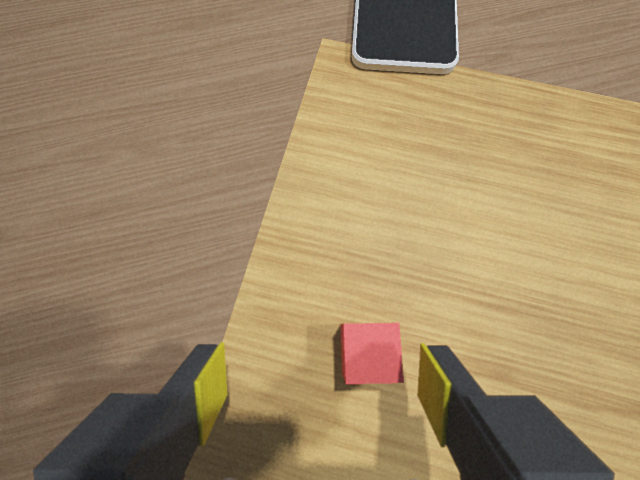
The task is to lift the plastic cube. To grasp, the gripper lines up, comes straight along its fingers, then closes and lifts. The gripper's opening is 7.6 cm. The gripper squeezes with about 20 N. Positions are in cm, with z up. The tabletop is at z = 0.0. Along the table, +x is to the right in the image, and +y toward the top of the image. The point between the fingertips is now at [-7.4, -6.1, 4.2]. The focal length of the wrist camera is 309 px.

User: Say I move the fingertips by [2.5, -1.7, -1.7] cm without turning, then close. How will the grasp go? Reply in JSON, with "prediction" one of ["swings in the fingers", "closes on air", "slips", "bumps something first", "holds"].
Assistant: {"prediction": "closes on air"}

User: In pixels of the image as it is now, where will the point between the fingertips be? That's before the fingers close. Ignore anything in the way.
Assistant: [380, 404]

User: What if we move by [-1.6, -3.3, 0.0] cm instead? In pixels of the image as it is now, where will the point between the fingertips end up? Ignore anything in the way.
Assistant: [279, 466]
